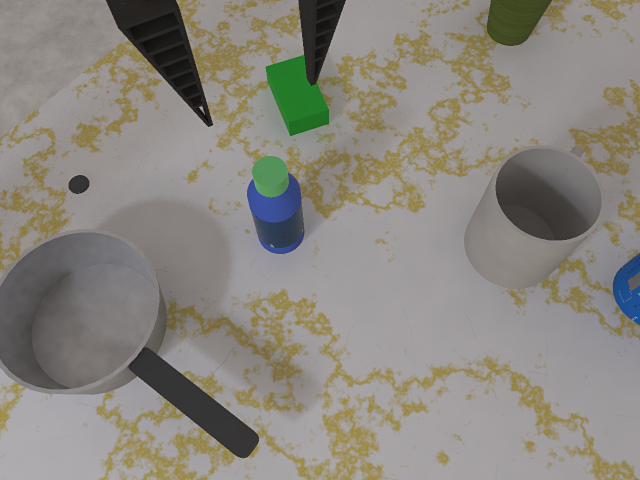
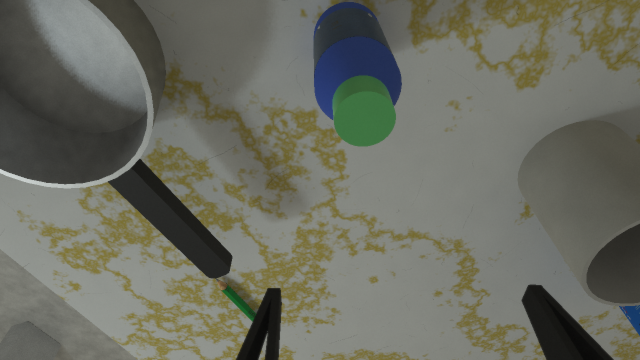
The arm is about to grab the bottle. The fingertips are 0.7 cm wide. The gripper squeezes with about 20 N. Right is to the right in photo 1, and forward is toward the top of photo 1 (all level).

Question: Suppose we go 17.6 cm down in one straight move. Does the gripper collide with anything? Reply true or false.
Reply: false
